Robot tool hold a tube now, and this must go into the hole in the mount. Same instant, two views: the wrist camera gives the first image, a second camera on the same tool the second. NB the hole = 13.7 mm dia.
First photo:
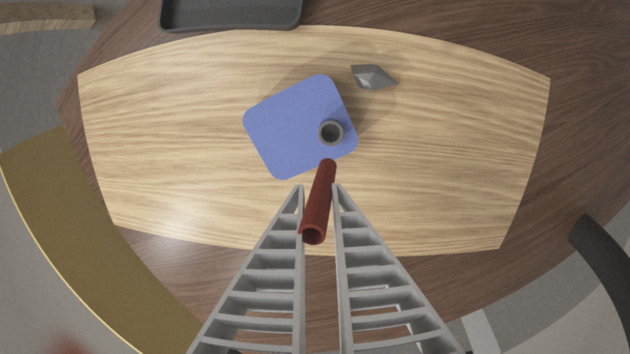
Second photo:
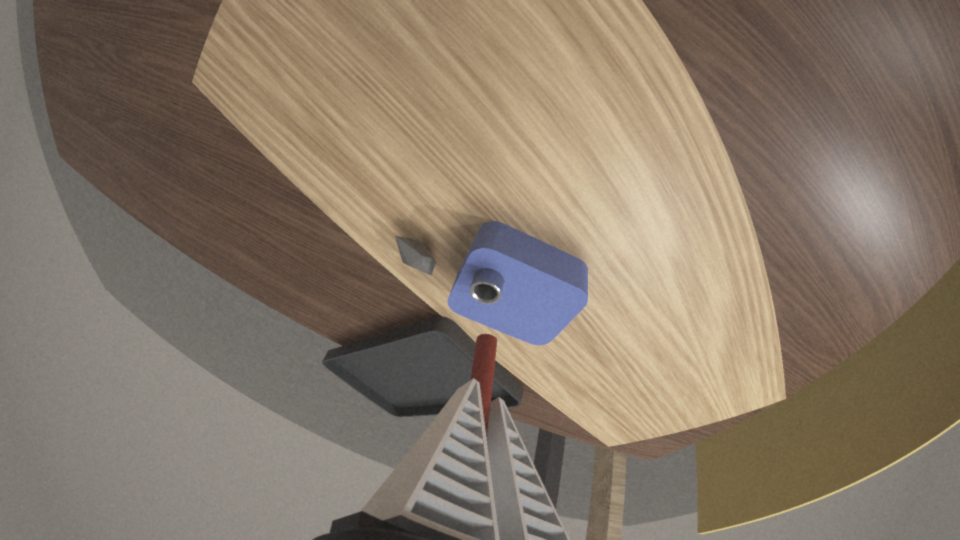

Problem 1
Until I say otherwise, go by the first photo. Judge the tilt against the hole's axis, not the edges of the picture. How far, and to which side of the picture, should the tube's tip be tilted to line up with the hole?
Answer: 5° to the left
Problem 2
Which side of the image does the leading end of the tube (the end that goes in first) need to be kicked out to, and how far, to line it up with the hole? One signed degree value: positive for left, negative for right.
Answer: 5°
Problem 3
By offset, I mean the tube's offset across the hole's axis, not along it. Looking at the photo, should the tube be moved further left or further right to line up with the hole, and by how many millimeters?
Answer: Further right, 2.1 mm
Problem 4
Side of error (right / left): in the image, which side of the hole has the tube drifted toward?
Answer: Left
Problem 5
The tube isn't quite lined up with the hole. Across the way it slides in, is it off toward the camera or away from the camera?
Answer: away
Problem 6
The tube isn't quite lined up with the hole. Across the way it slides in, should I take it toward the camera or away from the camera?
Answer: toward
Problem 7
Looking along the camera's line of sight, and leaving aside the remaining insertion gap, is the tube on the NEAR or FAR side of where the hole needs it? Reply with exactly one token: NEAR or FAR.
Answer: FAR
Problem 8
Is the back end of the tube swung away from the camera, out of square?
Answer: Yes
